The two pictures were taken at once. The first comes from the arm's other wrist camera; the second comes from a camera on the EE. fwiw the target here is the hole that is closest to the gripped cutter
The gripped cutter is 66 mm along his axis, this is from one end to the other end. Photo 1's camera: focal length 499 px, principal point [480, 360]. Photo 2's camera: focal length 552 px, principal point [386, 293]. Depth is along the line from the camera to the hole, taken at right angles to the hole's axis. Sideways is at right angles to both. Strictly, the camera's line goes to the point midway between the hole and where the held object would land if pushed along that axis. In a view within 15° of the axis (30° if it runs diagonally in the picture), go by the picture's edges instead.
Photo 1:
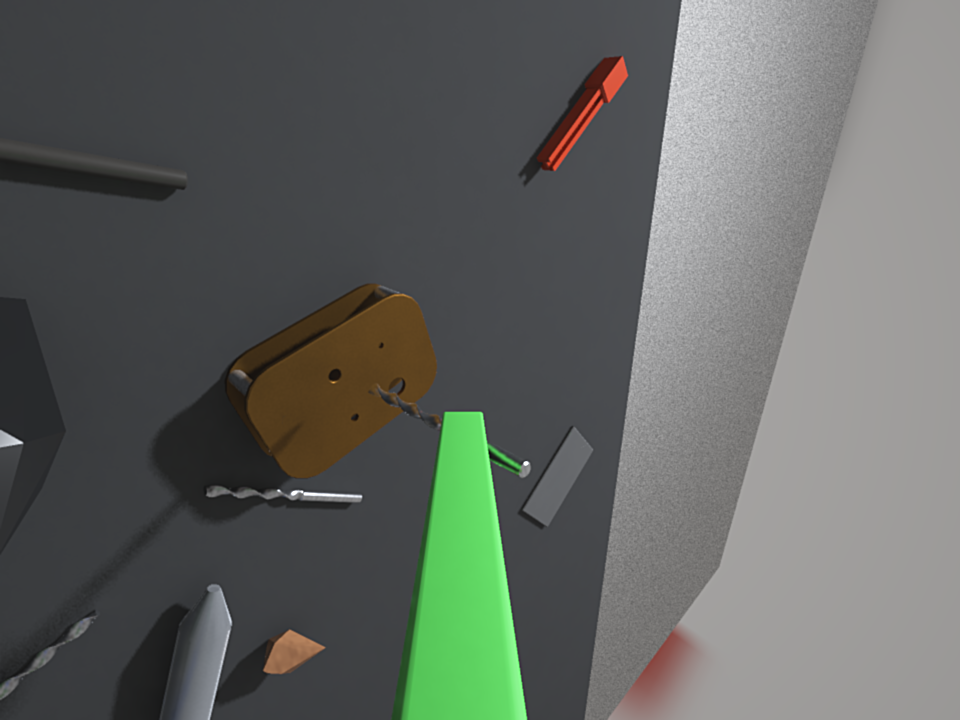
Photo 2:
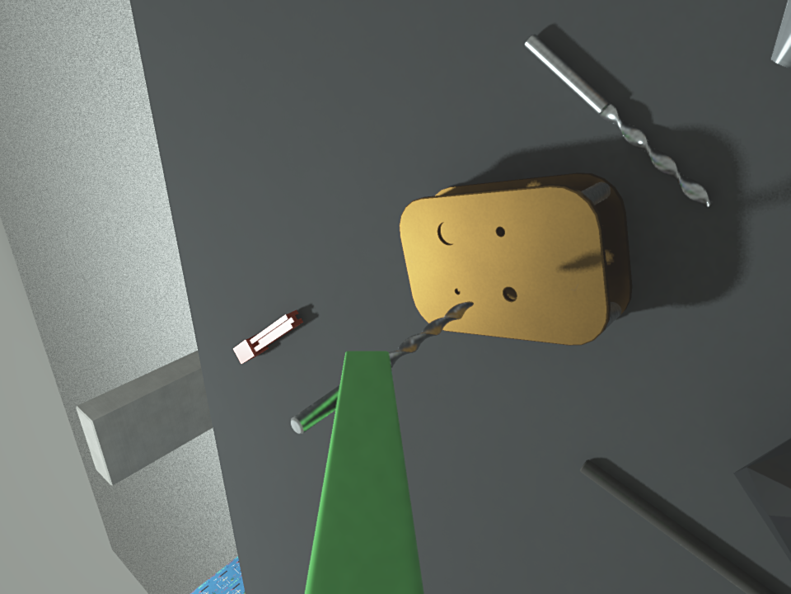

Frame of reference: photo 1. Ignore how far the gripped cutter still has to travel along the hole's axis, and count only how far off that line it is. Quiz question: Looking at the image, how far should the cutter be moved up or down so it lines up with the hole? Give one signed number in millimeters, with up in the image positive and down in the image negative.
-3.2 mm

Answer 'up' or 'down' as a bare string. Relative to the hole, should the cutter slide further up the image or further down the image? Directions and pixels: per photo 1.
down

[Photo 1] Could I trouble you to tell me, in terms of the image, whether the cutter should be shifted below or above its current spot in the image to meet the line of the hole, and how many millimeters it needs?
Below, 3.2 mm

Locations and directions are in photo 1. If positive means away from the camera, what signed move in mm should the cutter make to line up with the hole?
-4.0 mm

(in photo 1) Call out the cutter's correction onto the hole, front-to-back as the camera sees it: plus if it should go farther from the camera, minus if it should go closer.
-4.0 mm

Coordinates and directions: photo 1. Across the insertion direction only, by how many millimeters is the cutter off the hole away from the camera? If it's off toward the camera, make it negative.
+4.0 mm

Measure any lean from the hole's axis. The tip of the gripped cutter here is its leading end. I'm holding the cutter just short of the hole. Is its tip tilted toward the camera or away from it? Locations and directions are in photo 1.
Away from the camera.

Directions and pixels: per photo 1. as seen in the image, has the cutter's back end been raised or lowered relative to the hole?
it's been raised.

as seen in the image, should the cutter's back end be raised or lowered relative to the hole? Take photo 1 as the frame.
it should be lowered.

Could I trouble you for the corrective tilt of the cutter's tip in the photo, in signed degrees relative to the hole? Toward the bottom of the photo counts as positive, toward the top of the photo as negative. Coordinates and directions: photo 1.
-2°
